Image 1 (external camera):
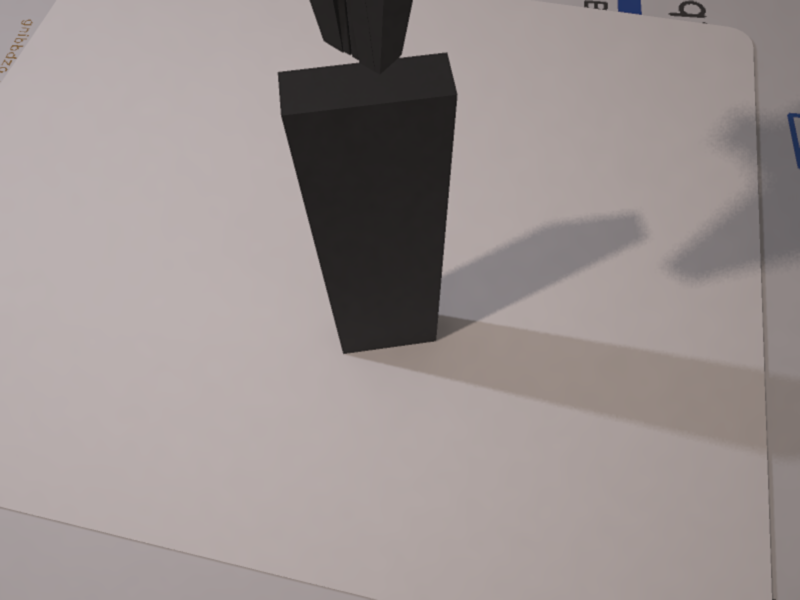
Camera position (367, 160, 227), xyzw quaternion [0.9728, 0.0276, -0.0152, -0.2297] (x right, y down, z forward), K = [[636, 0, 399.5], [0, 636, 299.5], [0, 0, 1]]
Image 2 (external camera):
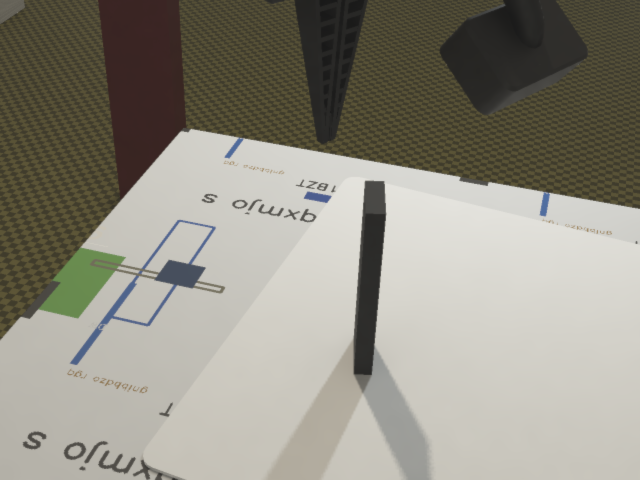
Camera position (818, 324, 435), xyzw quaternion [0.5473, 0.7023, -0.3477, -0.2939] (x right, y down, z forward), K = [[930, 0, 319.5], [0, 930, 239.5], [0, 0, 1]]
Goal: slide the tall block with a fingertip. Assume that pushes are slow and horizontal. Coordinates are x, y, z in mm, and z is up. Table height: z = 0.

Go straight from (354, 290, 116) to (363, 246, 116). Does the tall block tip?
Yes
